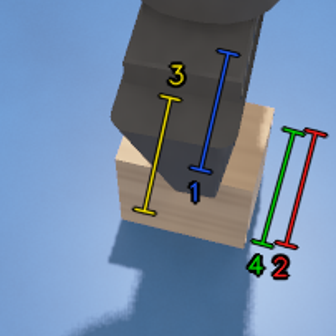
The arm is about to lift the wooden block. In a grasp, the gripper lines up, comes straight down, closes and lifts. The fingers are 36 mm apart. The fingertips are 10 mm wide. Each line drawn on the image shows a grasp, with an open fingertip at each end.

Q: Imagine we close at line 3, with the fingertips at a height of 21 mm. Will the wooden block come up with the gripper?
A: Yes.
